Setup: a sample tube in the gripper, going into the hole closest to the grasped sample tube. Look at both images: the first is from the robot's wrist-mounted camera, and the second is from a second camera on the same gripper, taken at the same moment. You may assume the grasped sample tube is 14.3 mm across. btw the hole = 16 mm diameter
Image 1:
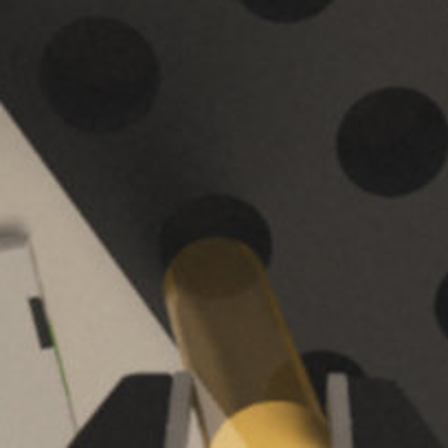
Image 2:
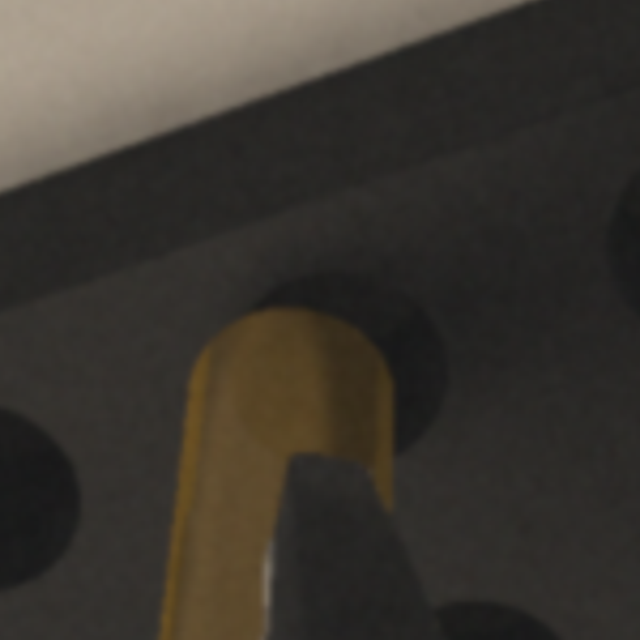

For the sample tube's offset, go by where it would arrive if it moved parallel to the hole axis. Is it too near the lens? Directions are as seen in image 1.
No
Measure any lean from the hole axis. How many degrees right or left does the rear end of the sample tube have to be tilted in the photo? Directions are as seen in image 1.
5.1° left.
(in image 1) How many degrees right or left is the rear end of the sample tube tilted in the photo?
5.1° right.
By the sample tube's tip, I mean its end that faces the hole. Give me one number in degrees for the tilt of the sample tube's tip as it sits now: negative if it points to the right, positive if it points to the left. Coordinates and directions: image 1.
+5.1°
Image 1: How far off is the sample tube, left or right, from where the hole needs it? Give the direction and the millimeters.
1 mm left
